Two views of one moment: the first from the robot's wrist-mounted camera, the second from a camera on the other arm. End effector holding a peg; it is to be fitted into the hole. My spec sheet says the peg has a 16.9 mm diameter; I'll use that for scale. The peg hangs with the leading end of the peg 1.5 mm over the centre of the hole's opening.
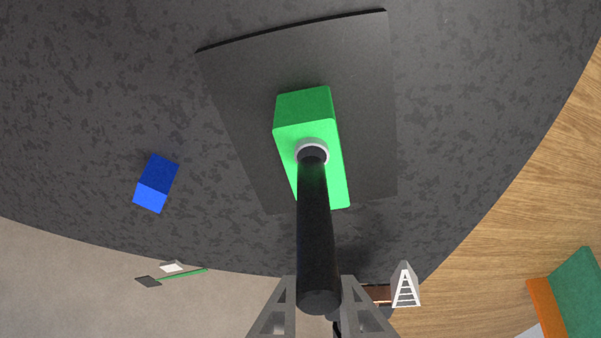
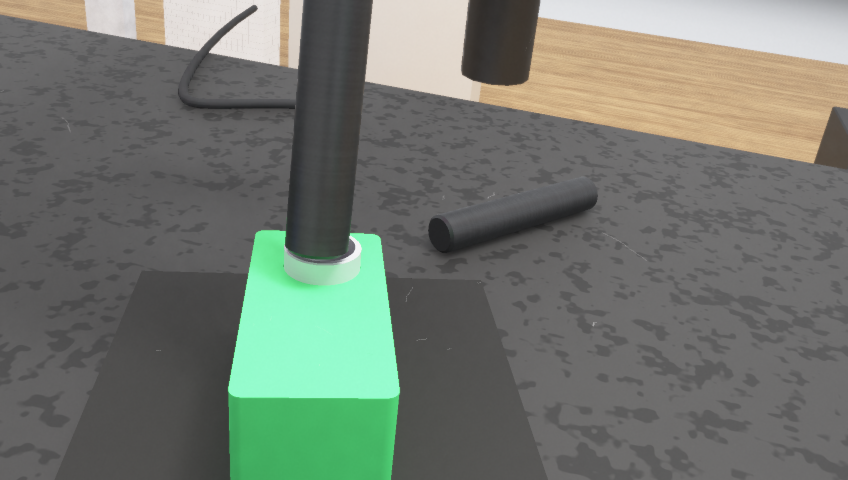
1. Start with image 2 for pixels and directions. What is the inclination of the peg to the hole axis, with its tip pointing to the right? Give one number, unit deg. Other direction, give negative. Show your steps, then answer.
Tip at (316, 250)
50 mm back along its center line: (333, 60)
If it were straight, that would be at (323, 66)
The difference has a component of 9.6 px to the right
At about 4.13 px/mm, that's 9.6 / 4.13 = 2.3 mm
Its tail end leans asin(2.3 / 50) = 3° that way, so its tip points to the left
Final answer: -3
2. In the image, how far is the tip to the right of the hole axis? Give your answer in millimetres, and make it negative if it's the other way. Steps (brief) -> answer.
Tip at (316, 250), hole at (323, 245)
Gap along the axis ≈ 1.5 mm
Pushed straight in, it lands at (316, 255)
Its miss has a component of 6.4 px to the left
Scale that way ≈ 3.72 px/mm
Offset = 6.4 / 3.72 = 1.7 mm
Final answer: -1.7
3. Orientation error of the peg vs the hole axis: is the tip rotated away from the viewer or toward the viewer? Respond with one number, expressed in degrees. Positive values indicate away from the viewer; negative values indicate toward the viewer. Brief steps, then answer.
If it were straight, the peg would be seen about 62° from end-on
It's seen about 72° from end-on
Its tail end leans 72 - 62 = 10° away from the viewer, so its tip points toward the viewer
Final answer: -10
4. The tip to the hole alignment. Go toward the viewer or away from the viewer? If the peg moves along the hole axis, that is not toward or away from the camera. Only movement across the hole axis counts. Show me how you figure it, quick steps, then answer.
Image 2: tip at (316, 250), hole at (323, 245)
Image 1: tip at (310, 166), hole at (311, 157)
Let g be the gap along the axis, d the offset away from image 2's camera, and s the offset to the right in image 2
s ≈ -1.7 mm
In image 2 it looks -1.4 mm out along the axis: 0.88 g + 0.47 d = -1.4
In image 1 it looks 5.7 mm out along the axis: 0.65 g - 0.75 d - 0.12 s = 5.7
Solving: g = 1.6 mm, d = -6.0 mm
Final answer: Away
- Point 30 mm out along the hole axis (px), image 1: (313, 194)
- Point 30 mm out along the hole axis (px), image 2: (327, 142)
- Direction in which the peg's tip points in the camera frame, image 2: [-0.12, 0.95, 0.28]
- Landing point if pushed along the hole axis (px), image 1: (310, 165)
